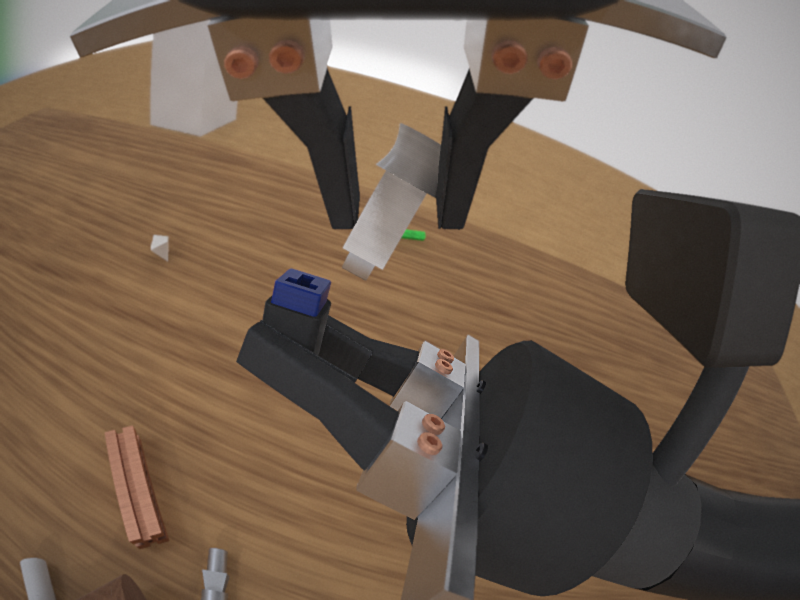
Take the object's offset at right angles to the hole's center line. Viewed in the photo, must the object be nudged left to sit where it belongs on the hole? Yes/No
Yes
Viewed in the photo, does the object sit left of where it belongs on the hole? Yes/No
No
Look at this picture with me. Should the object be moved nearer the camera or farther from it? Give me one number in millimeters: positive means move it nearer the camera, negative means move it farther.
+3.3 mm
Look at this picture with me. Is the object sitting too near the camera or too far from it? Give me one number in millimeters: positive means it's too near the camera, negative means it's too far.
-3.3 mm
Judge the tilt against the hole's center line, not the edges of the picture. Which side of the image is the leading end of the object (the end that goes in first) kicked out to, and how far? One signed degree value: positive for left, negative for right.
12.9°
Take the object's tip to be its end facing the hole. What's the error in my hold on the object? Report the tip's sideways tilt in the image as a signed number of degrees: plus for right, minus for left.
-12.9°
